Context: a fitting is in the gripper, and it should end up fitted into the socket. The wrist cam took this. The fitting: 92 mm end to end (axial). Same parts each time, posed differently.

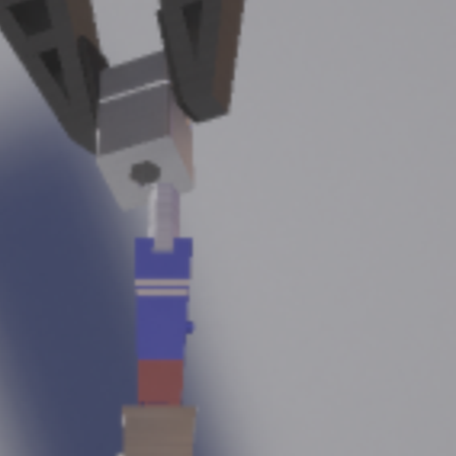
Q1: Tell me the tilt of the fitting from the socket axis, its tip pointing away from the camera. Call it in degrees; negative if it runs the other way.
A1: 4.4
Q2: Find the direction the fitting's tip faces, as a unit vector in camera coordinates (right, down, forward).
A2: [0.02, -0.66, 0.75]
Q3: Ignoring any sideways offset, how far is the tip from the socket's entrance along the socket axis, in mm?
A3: 5.3 mm

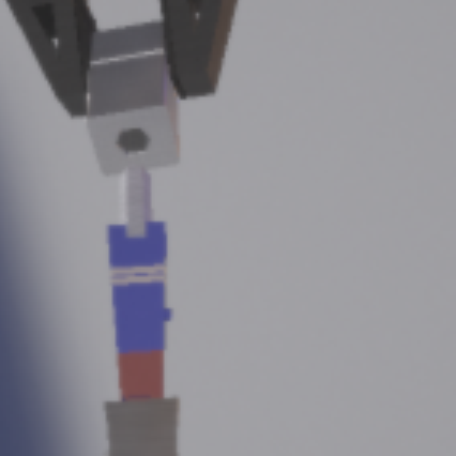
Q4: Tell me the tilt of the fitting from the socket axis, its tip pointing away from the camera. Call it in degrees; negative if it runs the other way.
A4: 1.6
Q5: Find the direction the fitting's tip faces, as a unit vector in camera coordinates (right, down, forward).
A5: [-0.03, -0.70, 0.72]
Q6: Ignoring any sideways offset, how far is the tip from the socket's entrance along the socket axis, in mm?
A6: 6.7 mm

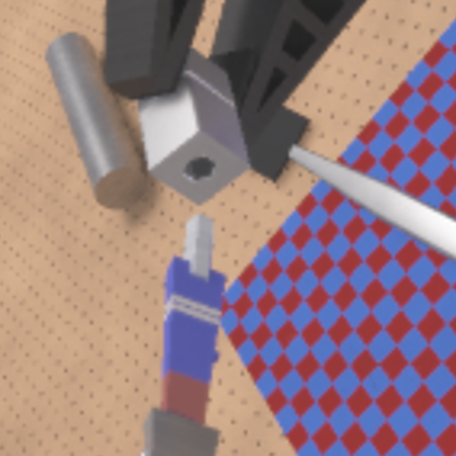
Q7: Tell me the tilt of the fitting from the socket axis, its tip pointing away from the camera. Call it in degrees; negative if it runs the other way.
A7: 14.9
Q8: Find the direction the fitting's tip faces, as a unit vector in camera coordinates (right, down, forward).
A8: [0.09, -0.60, 0.80]
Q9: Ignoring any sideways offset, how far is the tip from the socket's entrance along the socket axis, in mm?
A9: 10.7 mm

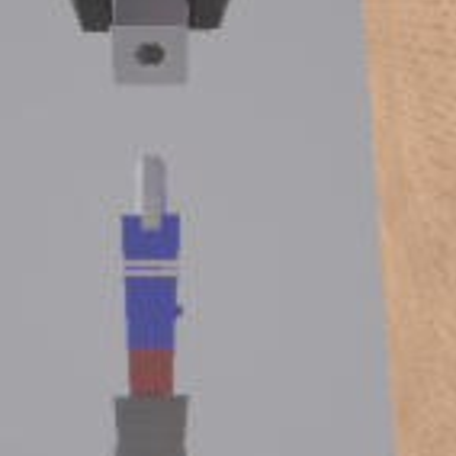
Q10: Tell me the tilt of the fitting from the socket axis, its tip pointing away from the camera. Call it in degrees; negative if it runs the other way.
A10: 0.0
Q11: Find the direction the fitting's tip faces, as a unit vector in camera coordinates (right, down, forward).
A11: [0.00, -0.72, 0.70]
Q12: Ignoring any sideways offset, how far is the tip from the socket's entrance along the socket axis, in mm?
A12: 28.3 mm
